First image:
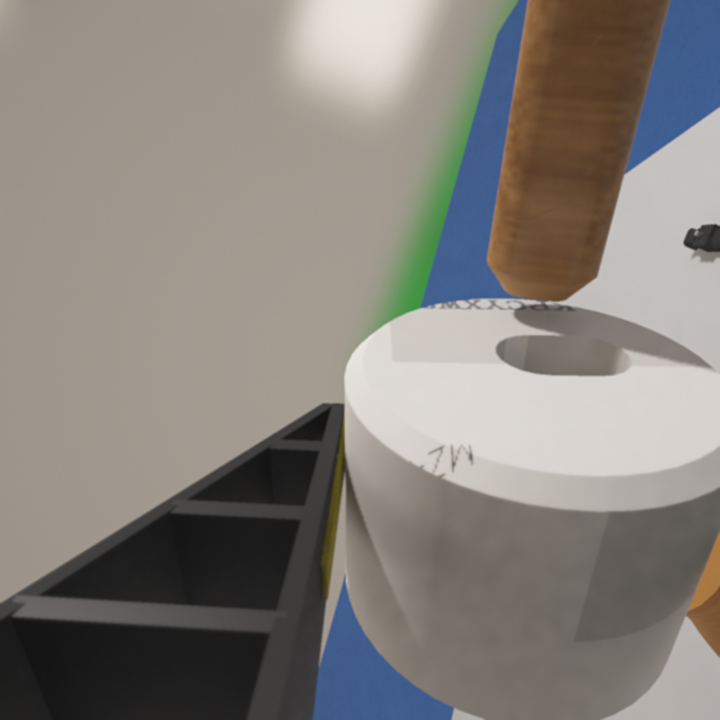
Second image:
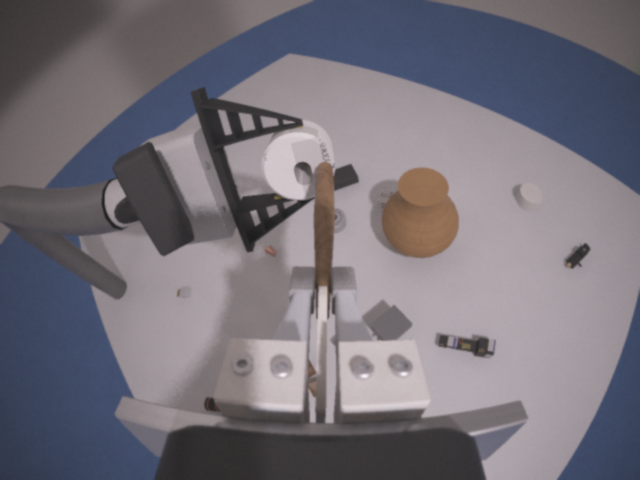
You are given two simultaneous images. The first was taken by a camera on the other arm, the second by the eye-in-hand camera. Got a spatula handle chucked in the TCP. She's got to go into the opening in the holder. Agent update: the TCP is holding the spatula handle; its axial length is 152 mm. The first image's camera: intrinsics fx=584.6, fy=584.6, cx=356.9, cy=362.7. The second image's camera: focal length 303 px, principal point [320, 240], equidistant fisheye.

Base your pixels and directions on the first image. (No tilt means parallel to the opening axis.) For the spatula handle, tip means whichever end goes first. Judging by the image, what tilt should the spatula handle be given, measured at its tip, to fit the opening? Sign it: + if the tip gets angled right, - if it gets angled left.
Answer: 2.5°
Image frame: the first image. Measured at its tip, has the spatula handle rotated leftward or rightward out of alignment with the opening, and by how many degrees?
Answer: Leftward, 2.5°
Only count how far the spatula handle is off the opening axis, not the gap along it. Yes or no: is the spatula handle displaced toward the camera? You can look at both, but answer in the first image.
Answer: No
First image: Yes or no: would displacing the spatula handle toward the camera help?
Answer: Yes
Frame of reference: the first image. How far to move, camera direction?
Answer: 13 mm toward the camera.
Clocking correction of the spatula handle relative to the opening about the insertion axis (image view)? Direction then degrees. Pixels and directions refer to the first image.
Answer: CCW 12.6 deg
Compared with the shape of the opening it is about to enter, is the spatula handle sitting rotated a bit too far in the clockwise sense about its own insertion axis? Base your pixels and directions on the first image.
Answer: Yes
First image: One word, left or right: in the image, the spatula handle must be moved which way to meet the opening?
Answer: right
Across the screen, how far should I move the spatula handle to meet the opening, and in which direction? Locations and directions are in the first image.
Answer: 5 mm to the right
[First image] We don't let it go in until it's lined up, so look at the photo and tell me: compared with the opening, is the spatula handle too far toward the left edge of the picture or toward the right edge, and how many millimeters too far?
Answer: Toward the left edge, 5 mm
